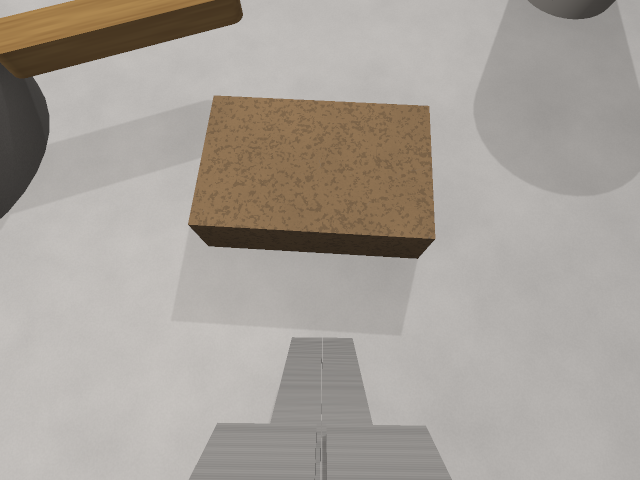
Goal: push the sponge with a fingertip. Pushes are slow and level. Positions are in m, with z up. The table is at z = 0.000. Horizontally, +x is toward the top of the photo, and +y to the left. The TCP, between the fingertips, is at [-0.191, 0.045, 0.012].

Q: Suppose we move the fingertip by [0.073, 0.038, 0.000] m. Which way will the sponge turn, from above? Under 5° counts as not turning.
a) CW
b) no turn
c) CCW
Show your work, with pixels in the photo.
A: The push goes from [321, 363] to [242, 202].
In the photo, it goes mostly up.
The center of mass is at [316, 177].
The push's line passes left of the center of mass.
Pushing up, left of the center of mass, turns it clockwise.
Answer: a
